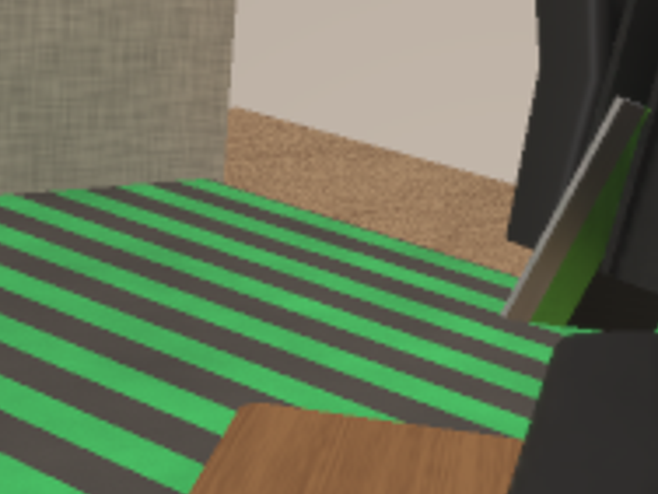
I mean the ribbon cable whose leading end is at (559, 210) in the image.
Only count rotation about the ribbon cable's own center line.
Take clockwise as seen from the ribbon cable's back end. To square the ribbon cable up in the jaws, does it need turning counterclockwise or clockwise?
clockwise

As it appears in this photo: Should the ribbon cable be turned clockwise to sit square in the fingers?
no
